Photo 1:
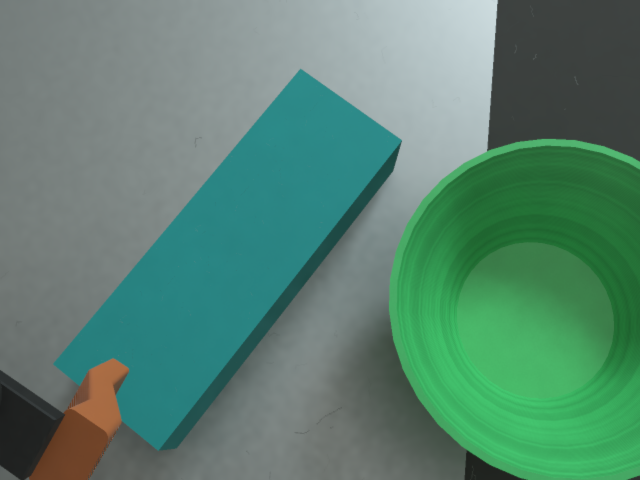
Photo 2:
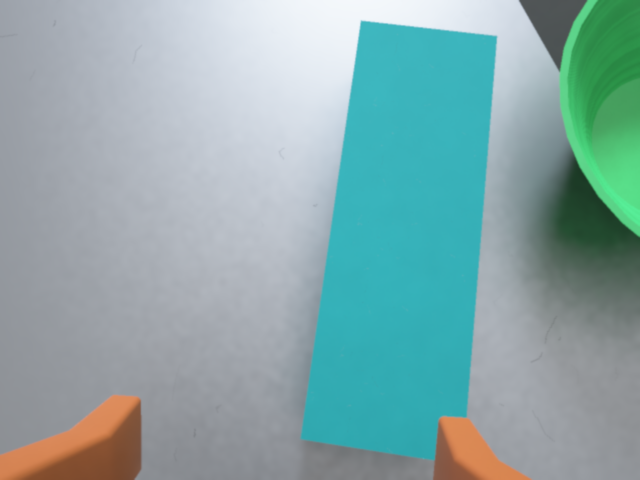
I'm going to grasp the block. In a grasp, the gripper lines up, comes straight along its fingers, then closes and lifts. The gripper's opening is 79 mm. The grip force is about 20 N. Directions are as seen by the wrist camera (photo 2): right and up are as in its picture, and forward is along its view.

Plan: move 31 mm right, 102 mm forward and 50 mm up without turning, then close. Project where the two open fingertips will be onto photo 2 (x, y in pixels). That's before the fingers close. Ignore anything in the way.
[284, 245] and [448, 254]

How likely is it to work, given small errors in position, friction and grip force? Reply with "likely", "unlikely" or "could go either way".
unlikely

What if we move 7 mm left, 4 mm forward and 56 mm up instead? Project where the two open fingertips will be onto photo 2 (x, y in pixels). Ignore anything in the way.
[122, 228] and [406, 243]

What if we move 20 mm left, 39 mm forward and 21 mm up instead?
[126, 331] and [350, 344]
